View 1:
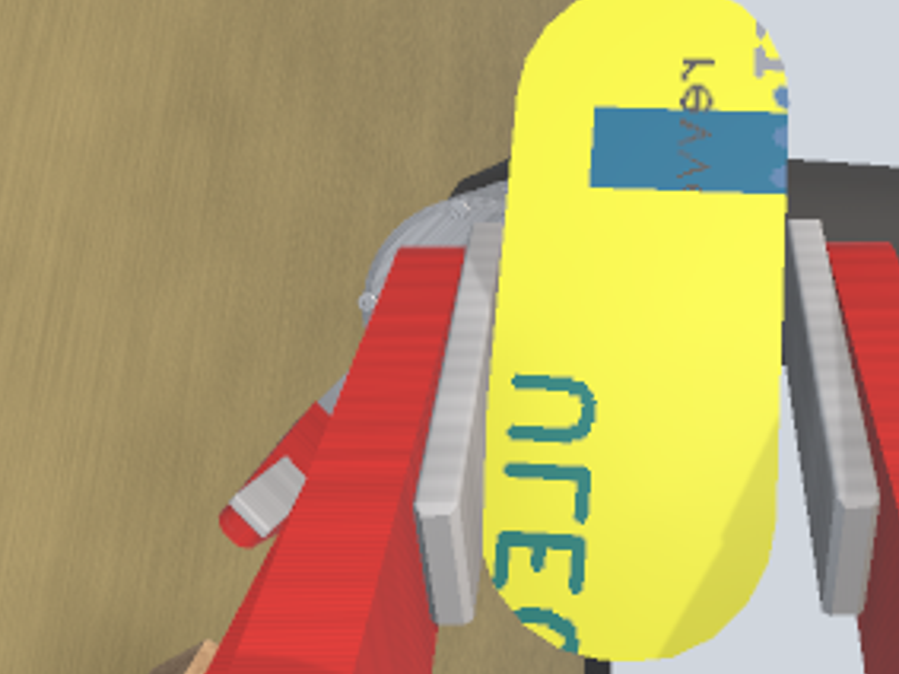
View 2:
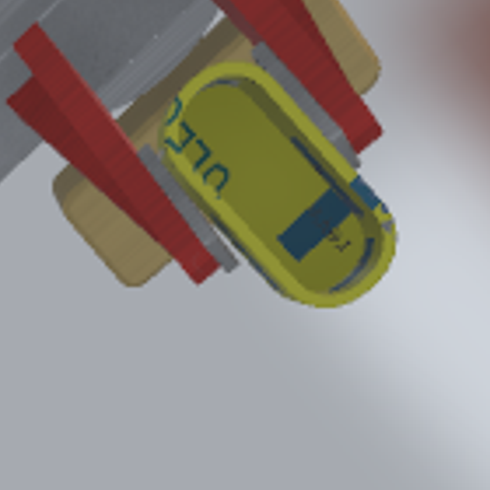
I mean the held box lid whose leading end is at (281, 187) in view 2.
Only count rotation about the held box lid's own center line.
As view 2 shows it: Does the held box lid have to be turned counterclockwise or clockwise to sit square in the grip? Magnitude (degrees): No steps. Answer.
clockwise, 4°

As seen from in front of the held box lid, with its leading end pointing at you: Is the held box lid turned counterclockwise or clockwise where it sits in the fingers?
counterclockwise

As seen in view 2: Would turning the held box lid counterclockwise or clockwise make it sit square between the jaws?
clockwise

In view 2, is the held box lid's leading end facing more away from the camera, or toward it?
toward

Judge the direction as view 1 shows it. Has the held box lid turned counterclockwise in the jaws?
no
